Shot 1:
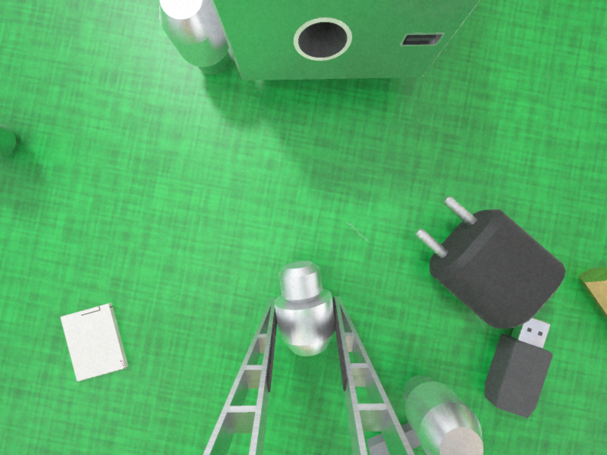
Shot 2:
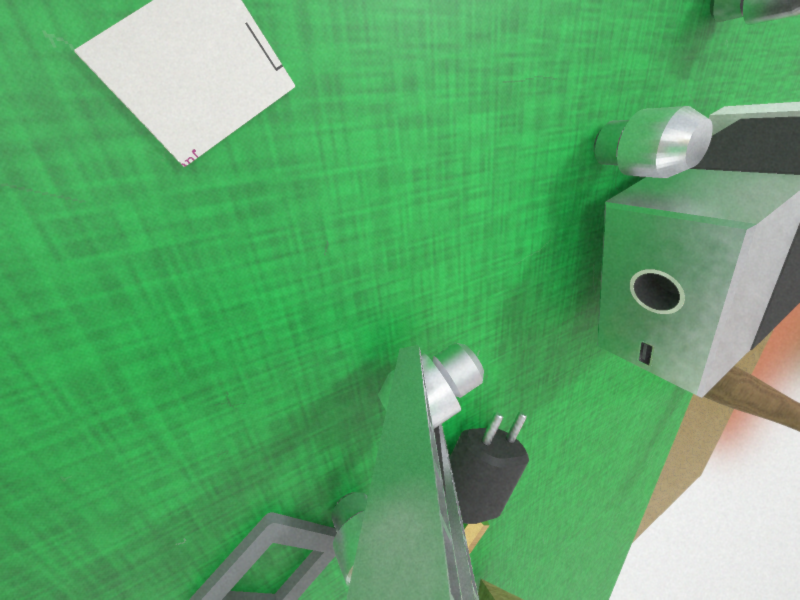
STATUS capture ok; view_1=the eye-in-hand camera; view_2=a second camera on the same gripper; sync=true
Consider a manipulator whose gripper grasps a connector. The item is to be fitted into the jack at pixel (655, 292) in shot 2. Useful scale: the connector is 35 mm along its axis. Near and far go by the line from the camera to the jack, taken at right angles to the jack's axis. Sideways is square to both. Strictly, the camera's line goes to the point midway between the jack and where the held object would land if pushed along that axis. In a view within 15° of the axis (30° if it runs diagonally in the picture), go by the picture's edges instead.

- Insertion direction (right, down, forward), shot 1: [-0.02, -1.00, 0.02]
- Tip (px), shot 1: x=298, y=264
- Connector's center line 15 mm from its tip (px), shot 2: x=438, y=382
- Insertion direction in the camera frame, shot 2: [0.83, -0.48, 0.30]
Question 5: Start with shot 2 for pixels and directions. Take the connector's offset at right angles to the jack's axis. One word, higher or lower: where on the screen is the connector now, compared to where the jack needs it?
higher
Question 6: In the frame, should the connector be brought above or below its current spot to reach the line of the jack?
Below
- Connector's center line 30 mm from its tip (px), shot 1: x=308, y=334
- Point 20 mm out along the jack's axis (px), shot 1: x=323, y=98
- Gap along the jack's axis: 79.9 mm
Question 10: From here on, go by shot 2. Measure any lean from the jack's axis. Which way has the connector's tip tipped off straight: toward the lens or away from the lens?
Toward the lens, by 9.6°.
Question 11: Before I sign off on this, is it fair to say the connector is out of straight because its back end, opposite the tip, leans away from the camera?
Yes
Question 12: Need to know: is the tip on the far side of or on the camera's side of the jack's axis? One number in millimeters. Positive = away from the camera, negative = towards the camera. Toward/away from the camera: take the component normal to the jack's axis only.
1.1
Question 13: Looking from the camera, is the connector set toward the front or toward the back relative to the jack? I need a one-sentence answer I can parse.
It is set toward the back.
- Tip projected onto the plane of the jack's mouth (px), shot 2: x=617, y=259
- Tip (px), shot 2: x=473, y=358
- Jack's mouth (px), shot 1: x=322, y=41
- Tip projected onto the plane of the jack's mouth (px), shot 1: x=295, y=70
